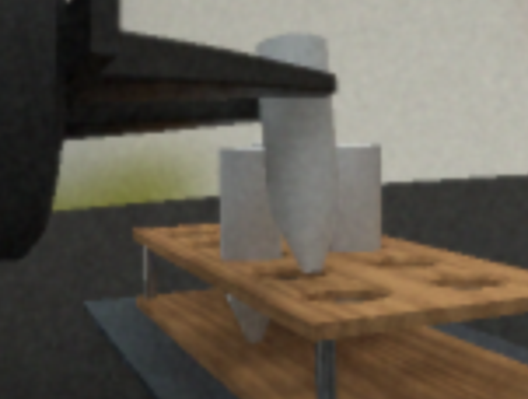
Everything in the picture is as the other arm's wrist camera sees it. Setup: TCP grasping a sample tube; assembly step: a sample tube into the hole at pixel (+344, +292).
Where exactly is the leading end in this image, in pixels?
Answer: (312,272)

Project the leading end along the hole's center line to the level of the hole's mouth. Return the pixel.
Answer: (312,283)

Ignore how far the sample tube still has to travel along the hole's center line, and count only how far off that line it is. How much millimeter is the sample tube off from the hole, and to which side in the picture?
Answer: 8.4 mm to the left

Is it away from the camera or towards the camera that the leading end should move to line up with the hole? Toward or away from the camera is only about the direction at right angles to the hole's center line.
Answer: Towards

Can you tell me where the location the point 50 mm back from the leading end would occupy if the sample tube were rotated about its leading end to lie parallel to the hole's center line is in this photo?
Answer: (311,85)

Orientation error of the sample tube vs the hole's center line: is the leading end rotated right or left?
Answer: Right

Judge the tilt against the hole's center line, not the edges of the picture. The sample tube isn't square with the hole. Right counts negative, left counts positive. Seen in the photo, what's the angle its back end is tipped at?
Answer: 5°

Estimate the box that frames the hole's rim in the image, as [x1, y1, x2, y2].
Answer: [301, 284, 388, 301]

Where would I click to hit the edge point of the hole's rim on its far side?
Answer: (344,284)

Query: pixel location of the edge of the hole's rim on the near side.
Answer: (346,301)

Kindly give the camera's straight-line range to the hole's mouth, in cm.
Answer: 22.4 cm

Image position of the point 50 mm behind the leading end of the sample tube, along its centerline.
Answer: (295,92)

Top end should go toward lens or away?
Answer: toward
